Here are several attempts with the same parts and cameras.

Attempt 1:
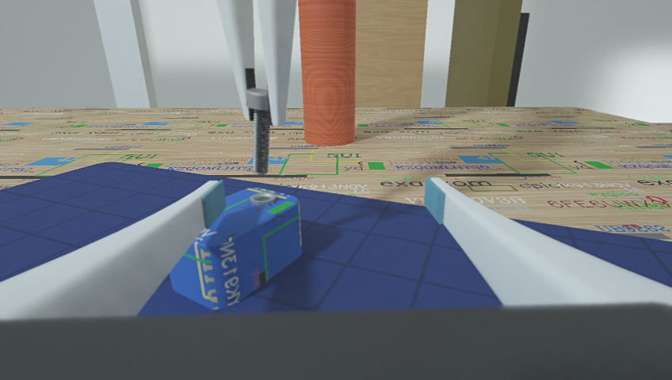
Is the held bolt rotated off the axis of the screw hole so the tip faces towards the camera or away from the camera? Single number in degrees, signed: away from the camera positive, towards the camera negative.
+5
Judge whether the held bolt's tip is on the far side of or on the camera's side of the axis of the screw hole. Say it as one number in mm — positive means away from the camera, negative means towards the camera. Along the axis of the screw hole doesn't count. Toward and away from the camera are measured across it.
-1.5
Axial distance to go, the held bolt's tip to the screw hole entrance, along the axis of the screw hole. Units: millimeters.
14.2 mm

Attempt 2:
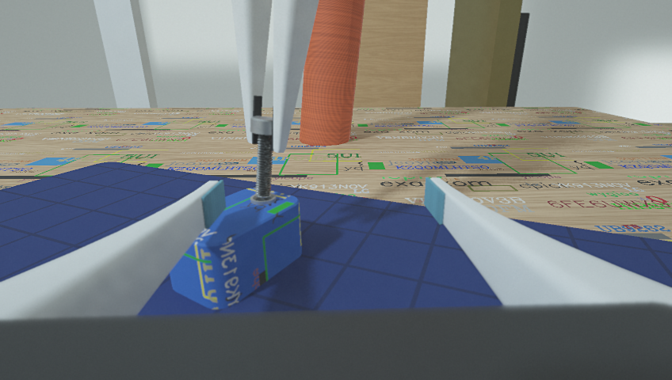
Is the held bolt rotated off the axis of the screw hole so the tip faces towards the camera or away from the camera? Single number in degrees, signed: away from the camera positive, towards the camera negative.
-2
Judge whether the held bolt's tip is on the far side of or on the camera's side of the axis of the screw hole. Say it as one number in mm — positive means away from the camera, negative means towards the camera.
-0.1
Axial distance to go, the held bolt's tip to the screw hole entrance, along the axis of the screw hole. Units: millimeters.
0.9 mm

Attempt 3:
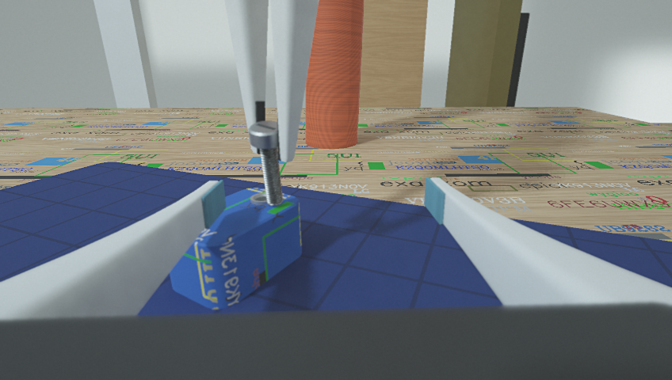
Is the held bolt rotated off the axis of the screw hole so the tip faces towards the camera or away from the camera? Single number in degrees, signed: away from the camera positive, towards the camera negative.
+12
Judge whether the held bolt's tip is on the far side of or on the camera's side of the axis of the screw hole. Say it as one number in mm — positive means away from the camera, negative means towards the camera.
-9.5
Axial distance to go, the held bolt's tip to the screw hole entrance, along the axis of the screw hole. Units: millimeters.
0.9 mm

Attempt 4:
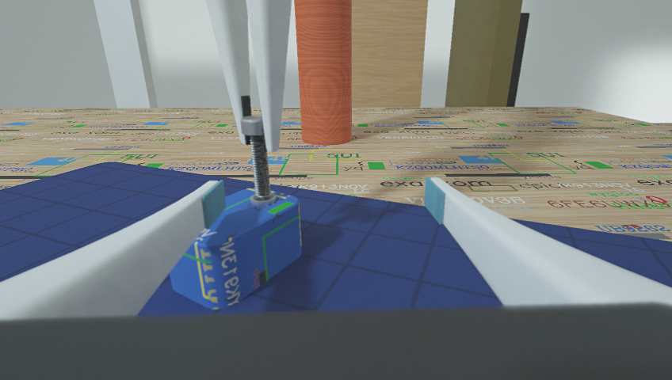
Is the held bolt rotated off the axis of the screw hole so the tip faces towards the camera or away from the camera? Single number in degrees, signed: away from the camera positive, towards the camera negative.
0
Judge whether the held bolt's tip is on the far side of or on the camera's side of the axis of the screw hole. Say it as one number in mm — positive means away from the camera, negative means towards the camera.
0.0
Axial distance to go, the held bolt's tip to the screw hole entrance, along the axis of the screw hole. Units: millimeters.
1.2 mm

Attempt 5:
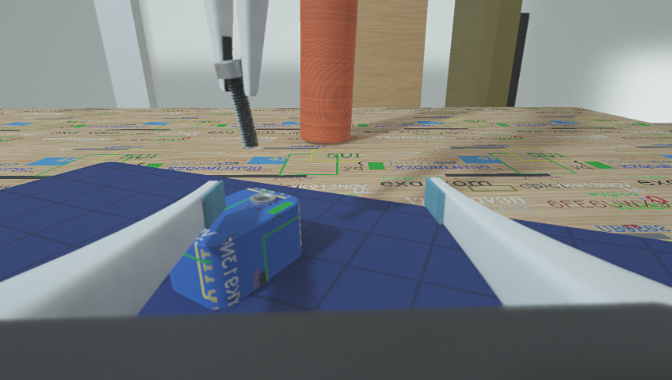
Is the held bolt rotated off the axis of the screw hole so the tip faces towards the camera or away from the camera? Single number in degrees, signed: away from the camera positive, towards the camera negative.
0
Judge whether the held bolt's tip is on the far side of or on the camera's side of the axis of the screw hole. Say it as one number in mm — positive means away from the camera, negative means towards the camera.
-2.2
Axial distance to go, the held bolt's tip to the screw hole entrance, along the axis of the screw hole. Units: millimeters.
27.4 mm

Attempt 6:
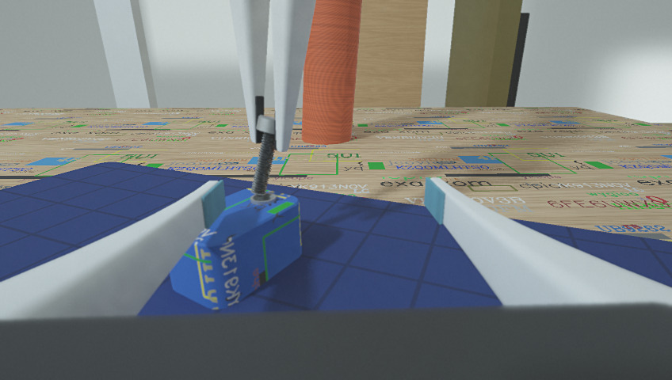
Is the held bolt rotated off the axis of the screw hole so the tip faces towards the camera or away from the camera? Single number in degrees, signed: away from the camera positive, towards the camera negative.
-4
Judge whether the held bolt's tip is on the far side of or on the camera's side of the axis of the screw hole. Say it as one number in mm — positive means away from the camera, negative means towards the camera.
+3.5
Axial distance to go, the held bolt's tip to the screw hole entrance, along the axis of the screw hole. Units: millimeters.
1.2 mm
